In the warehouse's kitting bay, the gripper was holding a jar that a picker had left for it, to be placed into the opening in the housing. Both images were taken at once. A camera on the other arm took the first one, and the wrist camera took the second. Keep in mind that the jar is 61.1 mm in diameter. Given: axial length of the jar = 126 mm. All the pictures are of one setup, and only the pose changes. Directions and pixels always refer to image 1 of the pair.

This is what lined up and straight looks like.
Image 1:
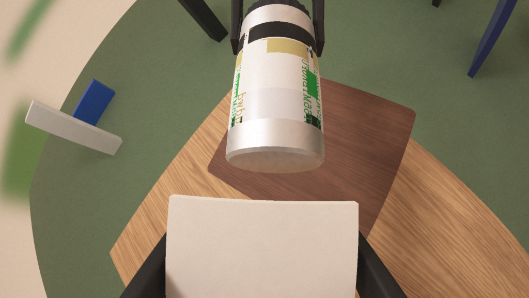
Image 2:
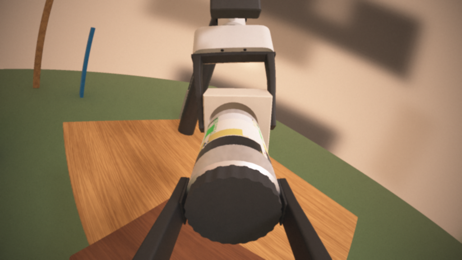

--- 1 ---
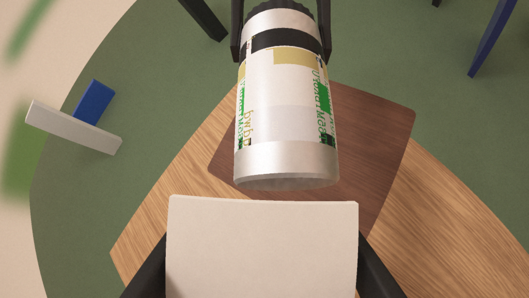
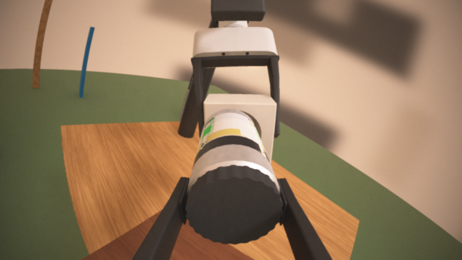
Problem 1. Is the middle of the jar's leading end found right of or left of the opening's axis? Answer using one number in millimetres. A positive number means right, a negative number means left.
7.4
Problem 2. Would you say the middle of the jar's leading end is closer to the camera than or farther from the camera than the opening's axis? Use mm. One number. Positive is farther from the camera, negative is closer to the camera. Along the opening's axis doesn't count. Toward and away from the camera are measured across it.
-6.1
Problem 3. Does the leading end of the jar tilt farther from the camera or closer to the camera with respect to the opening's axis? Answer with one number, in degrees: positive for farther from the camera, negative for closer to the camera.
0
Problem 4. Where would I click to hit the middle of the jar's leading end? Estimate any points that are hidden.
(286, 185)
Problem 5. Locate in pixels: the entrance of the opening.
(273, 205)
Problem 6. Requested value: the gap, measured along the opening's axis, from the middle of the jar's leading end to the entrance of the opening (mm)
11.0

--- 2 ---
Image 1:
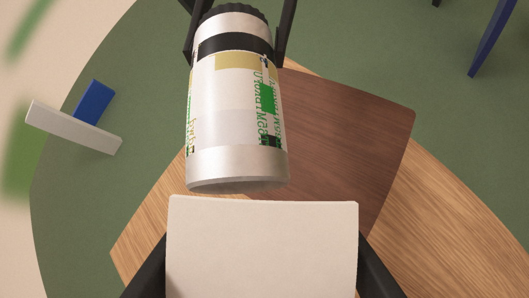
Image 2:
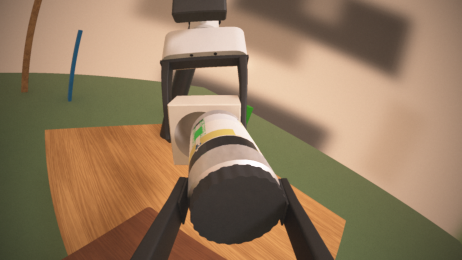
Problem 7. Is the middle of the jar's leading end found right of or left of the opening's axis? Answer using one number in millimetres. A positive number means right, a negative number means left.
-21.1
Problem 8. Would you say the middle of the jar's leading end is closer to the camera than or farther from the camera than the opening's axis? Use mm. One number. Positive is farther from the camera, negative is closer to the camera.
-4.4
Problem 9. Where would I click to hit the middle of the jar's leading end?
(238, 189)
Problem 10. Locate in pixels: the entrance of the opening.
(273, 205)
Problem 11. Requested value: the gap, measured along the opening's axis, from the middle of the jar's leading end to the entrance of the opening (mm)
8.1
